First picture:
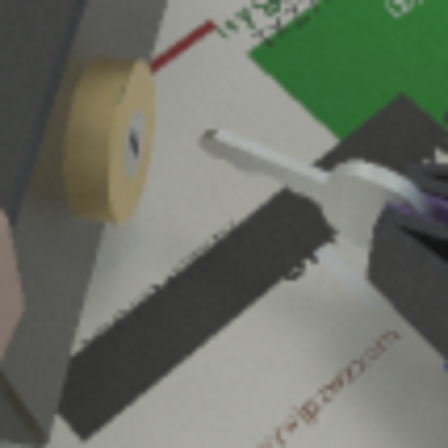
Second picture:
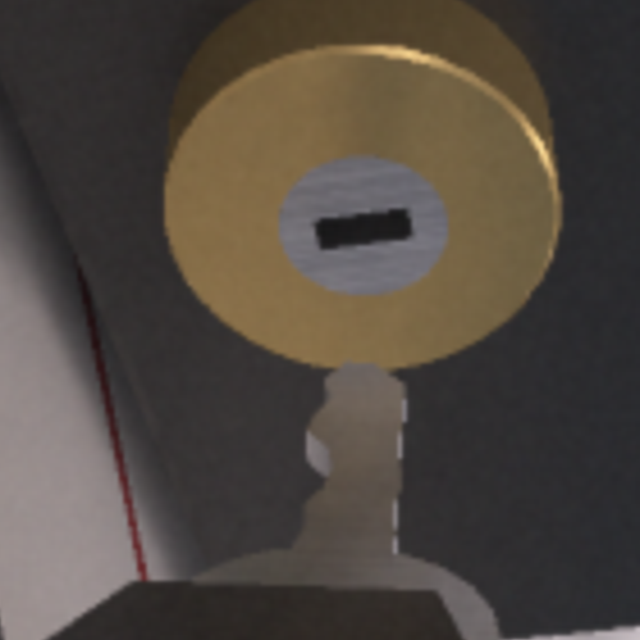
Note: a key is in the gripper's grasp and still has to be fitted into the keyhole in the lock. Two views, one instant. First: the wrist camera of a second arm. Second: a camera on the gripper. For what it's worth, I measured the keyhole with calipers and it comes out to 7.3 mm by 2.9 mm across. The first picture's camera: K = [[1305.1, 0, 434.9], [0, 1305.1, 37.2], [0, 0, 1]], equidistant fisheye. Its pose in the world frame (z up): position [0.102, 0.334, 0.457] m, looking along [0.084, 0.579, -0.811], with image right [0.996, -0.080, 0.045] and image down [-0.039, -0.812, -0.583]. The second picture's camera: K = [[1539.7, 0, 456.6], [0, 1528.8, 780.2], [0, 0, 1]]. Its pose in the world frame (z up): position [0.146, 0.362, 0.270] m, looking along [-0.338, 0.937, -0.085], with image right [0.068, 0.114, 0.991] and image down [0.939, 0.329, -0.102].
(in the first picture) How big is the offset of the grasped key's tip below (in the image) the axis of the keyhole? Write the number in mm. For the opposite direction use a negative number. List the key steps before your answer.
Leading end at (202, 138), keyhole at (134, 143)
Gap along the axis ≈ 11.9 mm
Pushed straight in, it lands at (139, 130)
Its miss has a component of 13.7 px toward the top of the picture
Scale that way ≈ 5.53 px/mm
Offset = 13.7 / 5.53 = 2.5 mm
Answer: -2.5
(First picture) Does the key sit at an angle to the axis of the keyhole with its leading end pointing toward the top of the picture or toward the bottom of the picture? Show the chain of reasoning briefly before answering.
Leading end at (202, 138)
30 mm back along its center line: (353, 201)
If it were straight, that would be at (367, 160)
The difference has a component of 42.2 px toward the bottom of the picture
At about 5.66 px/mm, that's 42.2 / 5.66 = 7.5 mm
Its tail end leans asin(7.5 / 30) = 14° that way, so its leading end points toward the top of the picture
Answer: up
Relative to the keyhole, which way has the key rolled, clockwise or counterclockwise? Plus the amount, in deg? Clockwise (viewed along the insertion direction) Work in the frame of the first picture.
clockwise, 10°
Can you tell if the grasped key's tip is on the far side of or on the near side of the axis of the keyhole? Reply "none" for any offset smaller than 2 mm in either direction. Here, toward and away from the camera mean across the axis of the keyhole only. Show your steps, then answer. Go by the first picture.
The first picture: leading end at (202, 138), keyhole at (134, 143)
The second picture: leading end at (359, 377), keyhole at (363, 228)
Let g be the gap along the axis, d the offset away from the first picture's camera, and s the offset downward in the first picture
s ≈ -2.5 mm
In the first picture it looks 12.2 mm out along the axis: 0.97 g + 0.25 d = 12.2
In the second picture it looks -0.5 mm across the axis (right is positive): -0.78 d - 0.63 s = -0.5
Solving: g = 11.9 mm, d = 2.7 mm
Answer: far side
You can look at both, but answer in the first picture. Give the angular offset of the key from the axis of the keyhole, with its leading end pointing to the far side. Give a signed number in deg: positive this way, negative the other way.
7
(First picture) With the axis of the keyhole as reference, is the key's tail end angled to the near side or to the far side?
near side
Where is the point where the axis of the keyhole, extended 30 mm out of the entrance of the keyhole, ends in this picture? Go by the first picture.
(297, 165)
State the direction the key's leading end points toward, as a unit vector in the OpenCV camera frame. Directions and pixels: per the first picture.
[-0.92, -0.35, 0.18]
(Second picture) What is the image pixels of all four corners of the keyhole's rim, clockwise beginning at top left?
(312, 219), (408, 206), (414, 238), (320, 250)
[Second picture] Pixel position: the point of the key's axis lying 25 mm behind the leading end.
(337, 575)
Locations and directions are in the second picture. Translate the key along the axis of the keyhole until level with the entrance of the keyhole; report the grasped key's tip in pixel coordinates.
(357, 267)
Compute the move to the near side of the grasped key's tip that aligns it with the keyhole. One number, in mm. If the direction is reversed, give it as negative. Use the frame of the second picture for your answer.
3.6
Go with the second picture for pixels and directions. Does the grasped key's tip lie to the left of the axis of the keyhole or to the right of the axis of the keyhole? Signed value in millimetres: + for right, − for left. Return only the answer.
-0.5
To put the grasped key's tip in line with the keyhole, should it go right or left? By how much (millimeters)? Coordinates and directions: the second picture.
right, 0.5 mm
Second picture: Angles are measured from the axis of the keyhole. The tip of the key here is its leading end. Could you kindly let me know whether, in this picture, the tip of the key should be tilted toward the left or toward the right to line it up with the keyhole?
The tip should be tilted toward the left.
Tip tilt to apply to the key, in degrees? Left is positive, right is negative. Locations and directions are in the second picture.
+3°
